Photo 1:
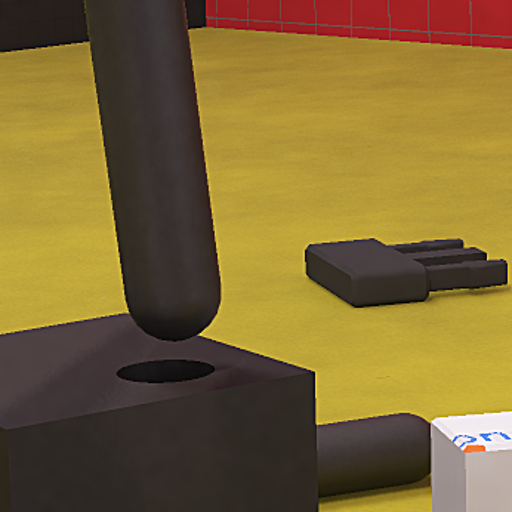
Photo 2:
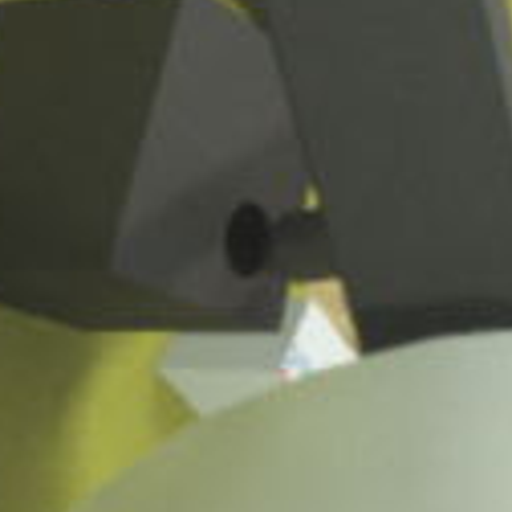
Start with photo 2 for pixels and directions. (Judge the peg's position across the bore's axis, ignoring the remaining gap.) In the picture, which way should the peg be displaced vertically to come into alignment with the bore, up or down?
Up
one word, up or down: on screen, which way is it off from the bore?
down
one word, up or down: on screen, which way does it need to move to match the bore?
up
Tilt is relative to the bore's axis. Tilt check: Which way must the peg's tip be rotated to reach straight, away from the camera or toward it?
The tip must be rotated 2° toward the camera.
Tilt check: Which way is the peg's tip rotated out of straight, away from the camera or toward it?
The tip is rotated 2° away from the camera.
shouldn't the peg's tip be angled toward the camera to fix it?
yes
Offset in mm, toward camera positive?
-0.9 mm
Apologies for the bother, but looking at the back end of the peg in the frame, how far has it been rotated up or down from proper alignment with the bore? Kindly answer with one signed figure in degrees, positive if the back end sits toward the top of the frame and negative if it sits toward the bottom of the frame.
+5°
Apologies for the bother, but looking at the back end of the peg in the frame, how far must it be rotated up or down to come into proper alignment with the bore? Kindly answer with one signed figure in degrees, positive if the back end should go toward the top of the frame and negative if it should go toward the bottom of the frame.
-5°
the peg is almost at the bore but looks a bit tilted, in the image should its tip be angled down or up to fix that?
its tip should be angled up.
